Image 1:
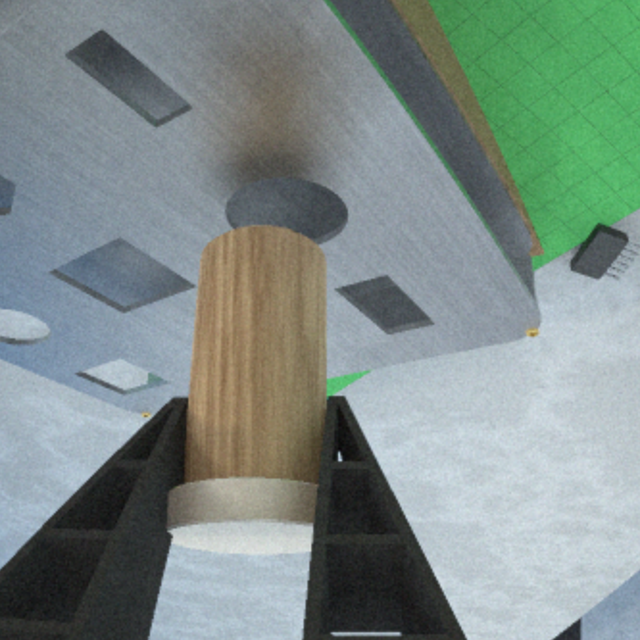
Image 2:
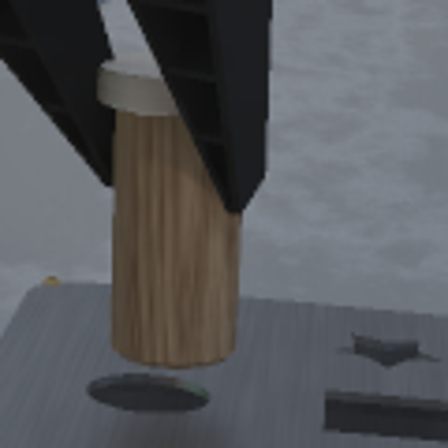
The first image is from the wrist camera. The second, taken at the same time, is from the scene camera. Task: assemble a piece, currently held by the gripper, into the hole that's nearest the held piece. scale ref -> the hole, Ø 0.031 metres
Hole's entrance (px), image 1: (286, 215)
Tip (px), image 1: (263, 256)
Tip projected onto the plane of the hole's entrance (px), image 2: (169, 396)
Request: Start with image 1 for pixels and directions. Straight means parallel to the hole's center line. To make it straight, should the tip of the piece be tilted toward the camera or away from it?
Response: The tip should be tilted 2° toward the camera.
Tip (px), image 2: (172, 352)
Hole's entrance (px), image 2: (149, 393)
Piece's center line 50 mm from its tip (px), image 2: (179, 148)
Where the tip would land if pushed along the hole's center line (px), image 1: (266, 219)
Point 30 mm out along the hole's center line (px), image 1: (279, 321)
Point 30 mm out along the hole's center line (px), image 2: (157, 274)
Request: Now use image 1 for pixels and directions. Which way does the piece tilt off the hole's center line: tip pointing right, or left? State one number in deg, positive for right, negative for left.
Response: -1
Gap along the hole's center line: 11.3 mm
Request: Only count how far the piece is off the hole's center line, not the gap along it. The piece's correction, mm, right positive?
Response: 4.9 mm
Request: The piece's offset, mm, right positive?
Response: -4.9 mm
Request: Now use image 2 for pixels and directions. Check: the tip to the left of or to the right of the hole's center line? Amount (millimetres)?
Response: Right, 5.1 mm
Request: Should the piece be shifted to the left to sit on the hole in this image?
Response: Yes
